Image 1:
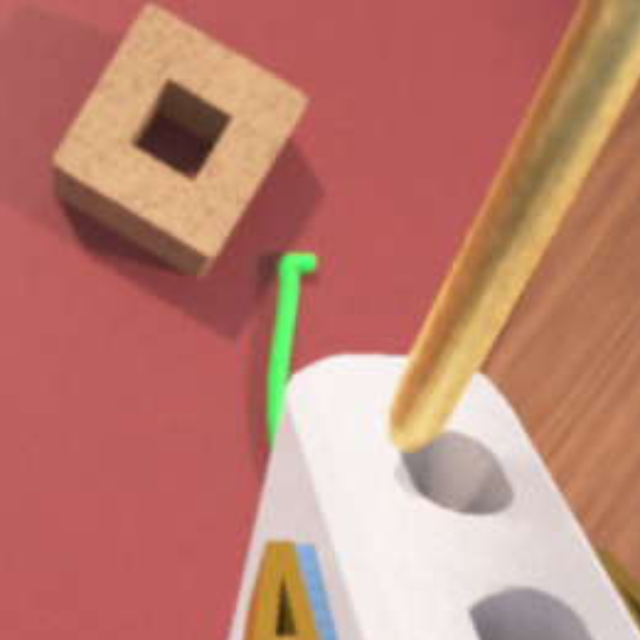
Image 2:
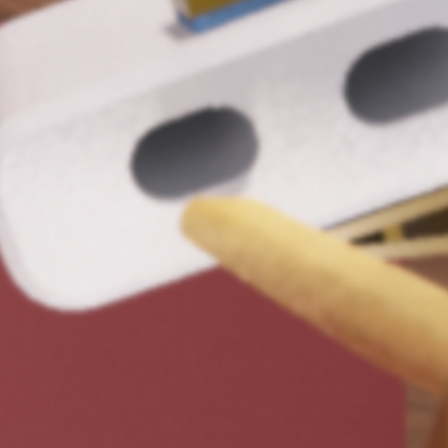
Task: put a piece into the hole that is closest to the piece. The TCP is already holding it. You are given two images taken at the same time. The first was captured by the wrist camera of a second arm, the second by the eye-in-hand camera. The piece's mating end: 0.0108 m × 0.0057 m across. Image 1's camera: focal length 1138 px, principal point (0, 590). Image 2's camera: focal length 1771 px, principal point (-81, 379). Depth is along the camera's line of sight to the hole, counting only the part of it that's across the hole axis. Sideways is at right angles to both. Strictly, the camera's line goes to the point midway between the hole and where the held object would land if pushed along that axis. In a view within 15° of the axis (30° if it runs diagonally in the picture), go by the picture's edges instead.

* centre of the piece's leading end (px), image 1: (406, 430)
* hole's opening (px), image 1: (454, 469)
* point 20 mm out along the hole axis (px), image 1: (518, 293)
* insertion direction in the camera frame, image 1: [-0.03, 0.74, 0.67]
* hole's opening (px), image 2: (194, 155)
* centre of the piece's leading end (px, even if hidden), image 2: (214, 216)
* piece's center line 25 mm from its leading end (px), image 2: (288, 257)
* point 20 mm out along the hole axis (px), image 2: (220, 205)
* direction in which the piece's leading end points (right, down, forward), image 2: [-0.14, -0.26, 0.96]
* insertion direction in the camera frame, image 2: [0.01, -0.38, 0.93]
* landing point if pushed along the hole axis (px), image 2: (208, 204)
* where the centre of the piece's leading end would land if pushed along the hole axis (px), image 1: (395, 467)
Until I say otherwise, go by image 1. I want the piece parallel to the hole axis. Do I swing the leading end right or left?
right
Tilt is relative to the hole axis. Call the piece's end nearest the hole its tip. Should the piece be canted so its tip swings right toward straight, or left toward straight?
Right
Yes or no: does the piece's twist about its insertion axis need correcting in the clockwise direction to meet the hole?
No
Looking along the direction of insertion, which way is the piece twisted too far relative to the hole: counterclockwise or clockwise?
clockwise
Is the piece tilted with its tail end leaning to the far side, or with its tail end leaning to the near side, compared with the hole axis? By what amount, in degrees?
7.9° to the near side
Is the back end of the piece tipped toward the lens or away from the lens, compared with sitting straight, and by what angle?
Toward the lens, 7.9°
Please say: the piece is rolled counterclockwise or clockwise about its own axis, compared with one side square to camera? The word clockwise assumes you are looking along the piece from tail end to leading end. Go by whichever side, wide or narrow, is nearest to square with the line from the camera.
counterclockwise
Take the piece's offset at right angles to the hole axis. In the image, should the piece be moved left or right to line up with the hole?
Right
